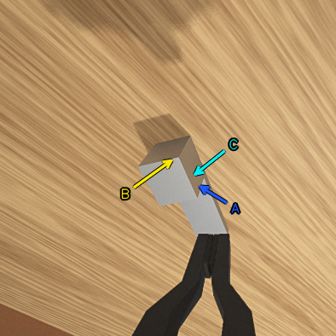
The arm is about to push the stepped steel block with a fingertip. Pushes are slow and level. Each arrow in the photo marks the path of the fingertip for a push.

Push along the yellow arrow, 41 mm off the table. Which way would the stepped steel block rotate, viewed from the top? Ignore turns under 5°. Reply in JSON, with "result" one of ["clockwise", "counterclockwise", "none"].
{"result": "clockwise"}
